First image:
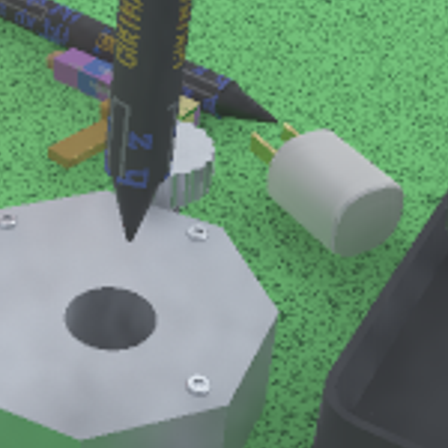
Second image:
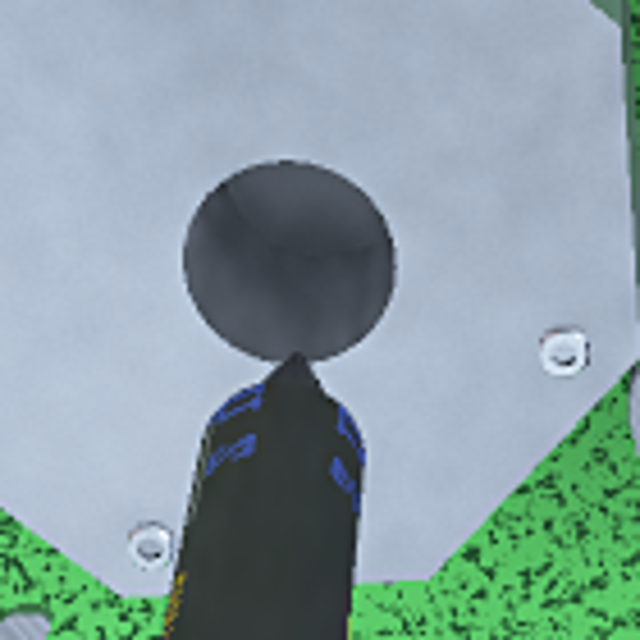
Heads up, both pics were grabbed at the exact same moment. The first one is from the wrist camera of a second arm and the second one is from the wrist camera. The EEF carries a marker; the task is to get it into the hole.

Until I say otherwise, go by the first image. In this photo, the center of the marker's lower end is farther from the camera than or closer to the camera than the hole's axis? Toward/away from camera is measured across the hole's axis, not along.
closer

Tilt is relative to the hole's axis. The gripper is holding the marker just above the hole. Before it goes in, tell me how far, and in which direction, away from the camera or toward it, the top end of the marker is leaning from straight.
2 degrees, toward the camera

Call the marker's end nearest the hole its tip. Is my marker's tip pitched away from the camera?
Yes.

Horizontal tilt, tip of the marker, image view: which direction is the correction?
Right

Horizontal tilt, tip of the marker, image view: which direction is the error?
Left

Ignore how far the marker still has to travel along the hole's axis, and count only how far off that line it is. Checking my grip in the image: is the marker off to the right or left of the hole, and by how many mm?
Right, 3.5 mm
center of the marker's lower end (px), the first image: (129, 239)
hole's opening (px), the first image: (110, 317)
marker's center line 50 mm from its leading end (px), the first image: (149, 56)
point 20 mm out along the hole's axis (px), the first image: (113, 253)
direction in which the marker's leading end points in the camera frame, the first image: [-0.07, 0.82, 0.57]
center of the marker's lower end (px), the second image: (297, 359)
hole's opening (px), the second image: (289, 264)
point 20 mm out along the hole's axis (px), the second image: (265, 339)
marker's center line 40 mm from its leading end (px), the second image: (268, 555)
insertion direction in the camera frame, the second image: [0.15, -0.53, 0.84]
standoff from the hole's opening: 25.6 mm
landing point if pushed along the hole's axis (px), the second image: (325, 262)
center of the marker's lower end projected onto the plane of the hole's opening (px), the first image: (124, 323)
